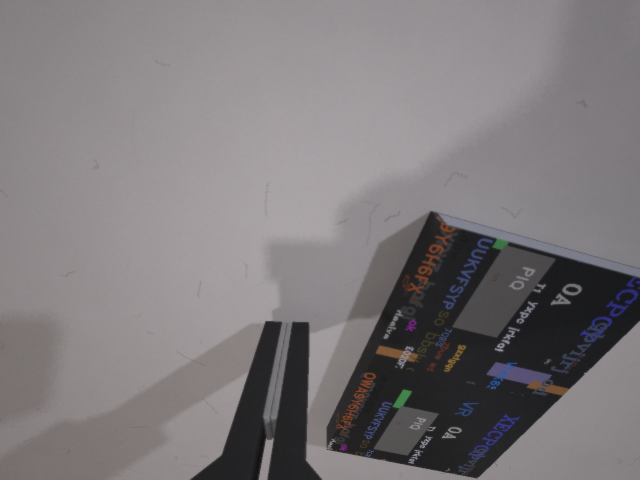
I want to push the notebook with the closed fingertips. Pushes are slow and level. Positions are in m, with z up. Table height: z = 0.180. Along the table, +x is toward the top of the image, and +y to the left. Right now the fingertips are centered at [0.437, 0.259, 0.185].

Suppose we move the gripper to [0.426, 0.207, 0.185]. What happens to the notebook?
It slides along with almost no turn.

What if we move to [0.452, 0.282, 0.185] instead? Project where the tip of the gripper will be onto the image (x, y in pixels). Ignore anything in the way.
[227, 303]

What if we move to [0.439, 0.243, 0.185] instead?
[326, 330]
